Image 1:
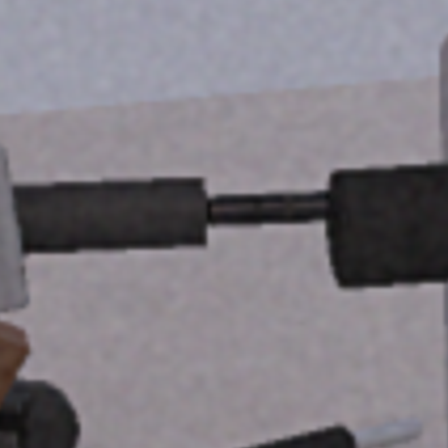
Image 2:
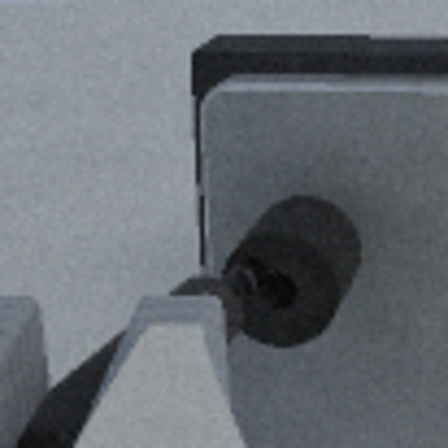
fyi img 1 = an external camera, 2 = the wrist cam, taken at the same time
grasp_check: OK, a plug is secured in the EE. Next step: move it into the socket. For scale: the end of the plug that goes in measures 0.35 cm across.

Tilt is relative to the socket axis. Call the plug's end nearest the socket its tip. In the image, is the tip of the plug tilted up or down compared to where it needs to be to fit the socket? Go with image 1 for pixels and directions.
down

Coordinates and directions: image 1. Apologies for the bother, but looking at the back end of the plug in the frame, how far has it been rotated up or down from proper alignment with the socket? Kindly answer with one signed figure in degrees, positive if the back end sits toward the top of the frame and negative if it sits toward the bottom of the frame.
+1.7°

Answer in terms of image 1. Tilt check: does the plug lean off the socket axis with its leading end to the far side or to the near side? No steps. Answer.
Near side

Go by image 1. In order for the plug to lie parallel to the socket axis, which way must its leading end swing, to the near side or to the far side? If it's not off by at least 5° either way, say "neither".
Far side

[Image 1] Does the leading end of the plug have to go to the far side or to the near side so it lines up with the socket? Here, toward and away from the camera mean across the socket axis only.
Near side

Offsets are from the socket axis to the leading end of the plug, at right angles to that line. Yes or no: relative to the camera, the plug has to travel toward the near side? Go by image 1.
Yes

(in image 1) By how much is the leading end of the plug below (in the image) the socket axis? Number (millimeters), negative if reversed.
-3

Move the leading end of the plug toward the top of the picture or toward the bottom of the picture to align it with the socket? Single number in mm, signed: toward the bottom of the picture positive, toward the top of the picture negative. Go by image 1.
3
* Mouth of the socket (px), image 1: (338, 230)
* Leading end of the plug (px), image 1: (330, 206)
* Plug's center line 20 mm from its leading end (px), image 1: (151, 214)
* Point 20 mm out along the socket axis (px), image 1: (161, 243)
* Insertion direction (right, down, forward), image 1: [0.98, -0.09, 0.19]
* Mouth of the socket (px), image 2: (279, 290)
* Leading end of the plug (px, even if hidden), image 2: (254, 271)
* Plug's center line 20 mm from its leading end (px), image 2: (184, 332)
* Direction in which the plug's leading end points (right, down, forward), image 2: [0.23, -0.35, 0.91]
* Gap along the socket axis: 0 mm
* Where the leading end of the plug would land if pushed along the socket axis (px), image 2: (254, 270)
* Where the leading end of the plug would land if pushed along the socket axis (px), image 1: (332, 206)
